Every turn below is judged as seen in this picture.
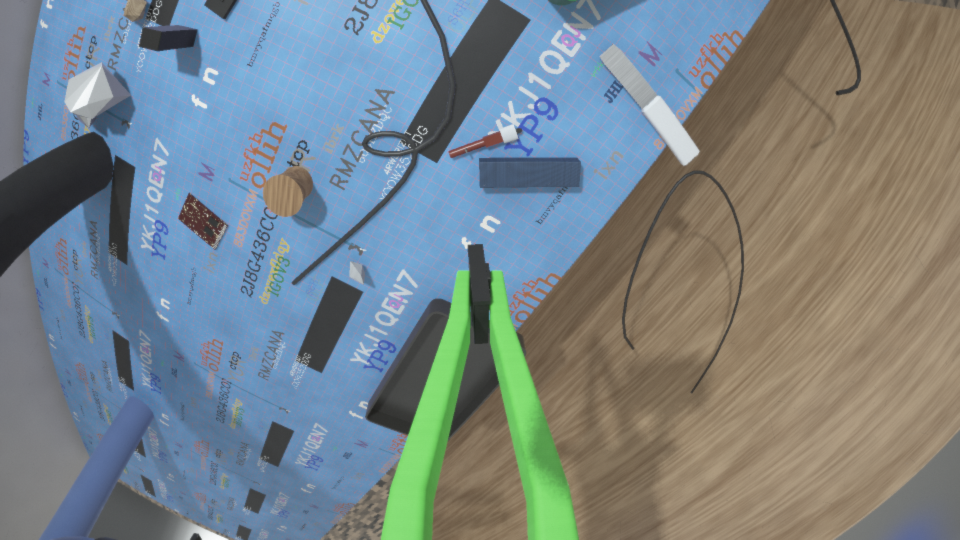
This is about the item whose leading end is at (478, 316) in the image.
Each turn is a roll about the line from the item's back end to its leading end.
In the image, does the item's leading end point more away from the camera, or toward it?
away
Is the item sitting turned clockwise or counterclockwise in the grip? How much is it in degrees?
counterclockwise, 5°
